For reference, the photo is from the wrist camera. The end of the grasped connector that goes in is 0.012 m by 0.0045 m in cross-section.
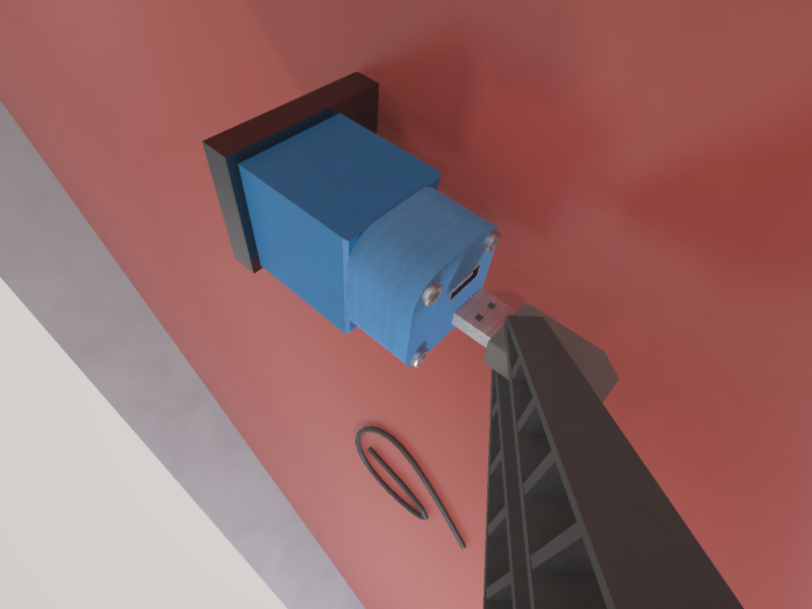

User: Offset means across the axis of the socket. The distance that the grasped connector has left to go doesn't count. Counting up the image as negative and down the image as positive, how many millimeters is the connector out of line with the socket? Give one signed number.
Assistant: +5 mm
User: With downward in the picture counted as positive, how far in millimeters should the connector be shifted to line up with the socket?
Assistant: -5 mm
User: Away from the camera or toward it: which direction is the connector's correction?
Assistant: Away from the camera.
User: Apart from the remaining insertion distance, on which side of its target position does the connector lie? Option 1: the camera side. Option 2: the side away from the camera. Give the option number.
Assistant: 1
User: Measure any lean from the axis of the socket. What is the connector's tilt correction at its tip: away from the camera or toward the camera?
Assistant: The tip needs 3° toward the camera.
